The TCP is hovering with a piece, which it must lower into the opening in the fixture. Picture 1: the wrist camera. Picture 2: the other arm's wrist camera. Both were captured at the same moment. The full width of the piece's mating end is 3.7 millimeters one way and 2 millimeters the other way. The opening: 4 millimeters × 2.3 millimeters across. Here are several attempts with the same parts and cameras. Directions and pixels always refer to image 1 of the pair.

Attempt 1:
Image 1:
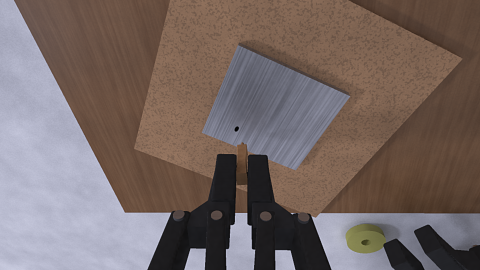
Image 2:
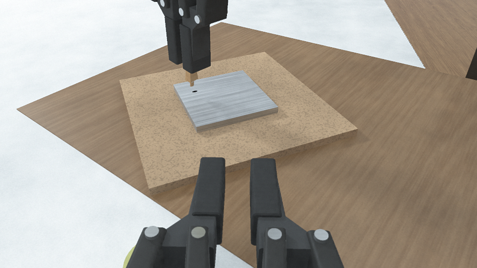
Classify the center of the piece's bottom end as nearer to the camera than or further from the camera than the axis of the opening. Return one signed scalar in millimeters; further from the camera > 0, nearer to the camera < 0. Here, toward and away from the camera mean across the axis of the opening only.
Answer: 4.1
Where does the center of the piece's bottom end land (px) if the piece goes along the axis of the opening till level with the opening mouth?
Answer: x=244, y=136
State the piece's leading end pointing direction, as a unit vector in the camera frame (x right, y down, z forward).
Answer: [0.01, -0.57, 0.82]
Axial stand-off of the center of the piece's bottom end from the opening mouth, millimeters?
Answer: 8.6 mm

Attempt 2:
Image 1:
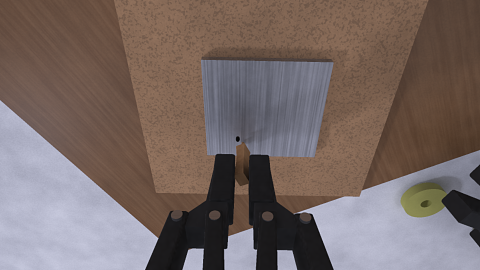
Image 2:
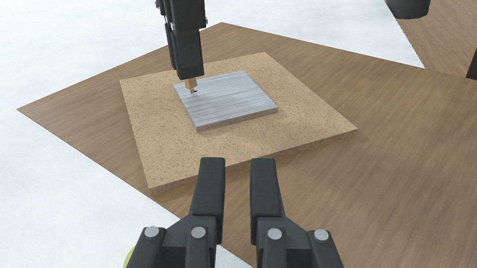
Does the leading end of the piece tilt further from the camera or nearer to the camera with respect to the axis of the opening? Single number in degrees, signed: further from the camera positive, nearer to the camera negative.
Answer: -2
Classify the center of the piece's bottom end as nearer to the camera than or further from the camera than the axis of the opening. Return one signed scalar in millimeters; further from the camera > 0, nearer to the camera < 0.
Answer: 2.6
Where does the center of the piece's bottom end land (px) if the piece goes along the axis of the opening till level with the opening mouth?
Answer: x=243, y=142
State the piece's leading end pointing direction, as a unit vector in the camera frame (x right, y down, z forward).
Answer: [0.03, -0.59, 0.81]
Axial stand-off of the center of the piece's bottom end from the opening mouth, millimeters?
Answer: 1.1 mm

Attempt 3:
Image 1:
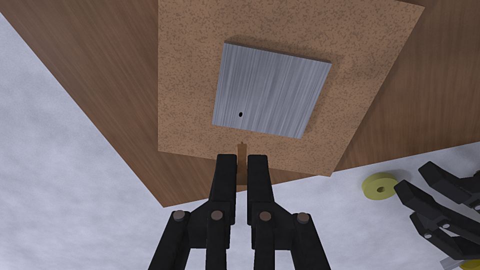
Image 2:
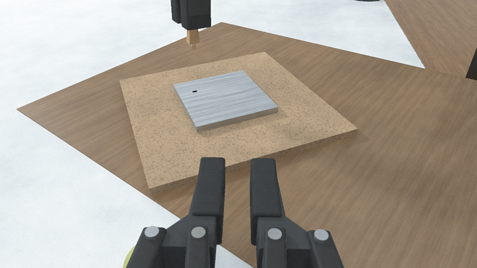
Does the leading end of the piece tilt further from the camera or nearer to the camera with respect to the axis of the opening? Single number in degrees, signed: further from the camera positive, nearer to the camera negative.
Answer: 3
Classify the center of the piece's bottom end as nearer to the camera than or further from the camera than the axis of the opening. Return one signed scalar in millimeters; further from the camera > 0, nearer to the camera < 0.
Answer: -2.4
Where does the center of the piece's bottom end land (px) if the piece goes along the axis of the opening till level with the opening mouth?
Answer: x=243, y=111
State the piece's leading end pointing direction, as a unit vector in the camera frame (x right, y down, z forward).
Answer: [-0.01, -0.59, 0.81]
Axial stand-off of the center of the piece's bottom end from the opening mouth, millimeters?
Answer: 33.6 mm

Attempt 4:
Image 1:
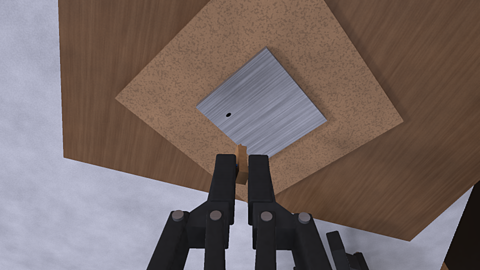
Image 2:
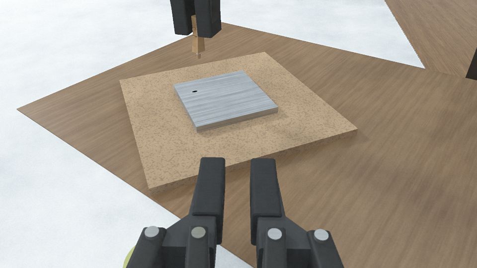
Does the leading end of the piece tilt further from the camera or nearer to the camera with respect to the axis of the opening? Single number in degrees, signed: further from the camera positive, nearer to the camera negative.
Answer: 4
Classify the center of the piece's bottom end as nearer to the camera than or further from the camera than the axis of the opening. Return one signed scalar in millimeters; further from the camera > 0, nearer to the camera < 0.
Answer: 3.0
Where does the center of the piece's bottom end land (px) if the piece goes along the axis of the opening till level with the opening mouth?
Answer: x=240, y=119
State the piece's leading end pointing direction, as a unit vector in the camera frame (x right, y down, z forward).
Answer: [-0.05, -0.52, 0.86]
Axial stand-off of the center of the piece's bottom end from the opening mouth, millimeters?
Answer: 29.6 mm

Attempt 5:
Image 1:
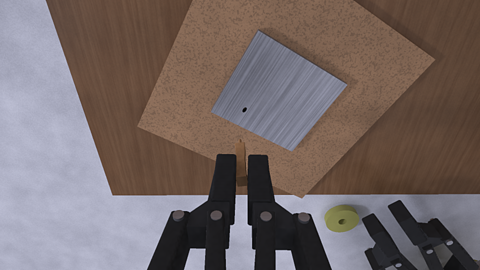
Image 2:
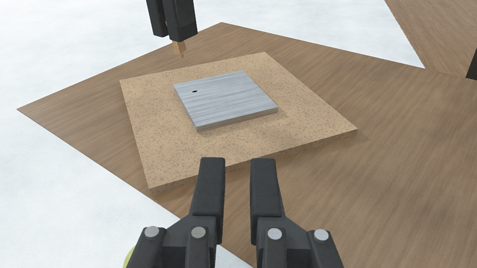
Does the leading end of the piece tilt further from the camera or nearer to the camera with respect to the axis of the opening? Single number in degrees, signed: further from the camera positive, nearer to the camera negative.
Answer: -11
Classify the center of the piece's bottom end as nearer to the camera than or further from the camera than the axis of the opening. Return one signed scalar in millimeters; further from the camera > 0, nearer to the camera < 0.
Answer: 5.1
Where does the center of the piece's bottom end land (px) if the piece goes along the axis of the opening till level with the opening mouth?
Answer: x=240, y=116
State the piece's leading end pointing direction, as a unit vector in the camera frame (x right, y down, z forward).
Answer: [-0.04, -0.69, 0.72]
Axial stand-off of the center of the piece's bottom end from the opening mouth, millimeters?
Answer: 28.8 mm
